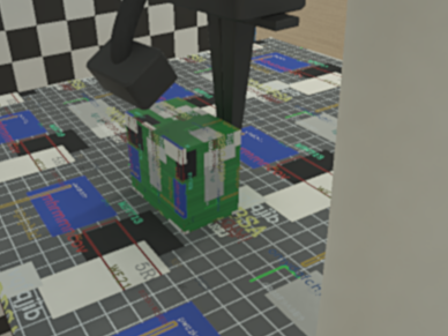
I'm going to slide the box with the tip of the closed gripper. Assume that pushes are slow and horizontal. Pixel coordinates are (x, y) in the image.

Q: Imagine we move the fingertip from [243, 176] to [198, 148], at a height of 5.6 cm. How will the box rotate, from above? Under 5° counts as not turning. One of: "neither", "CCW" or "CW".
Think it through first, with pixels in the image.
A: In the image, it goes mostly left.
The center of mass is at [181, 161]. Projected to the push's height, it's at [180, 136].
The push's line passes through the center of mass.
Pushing left, through the center of mass, slides it with almost no turn.
Answer: neither
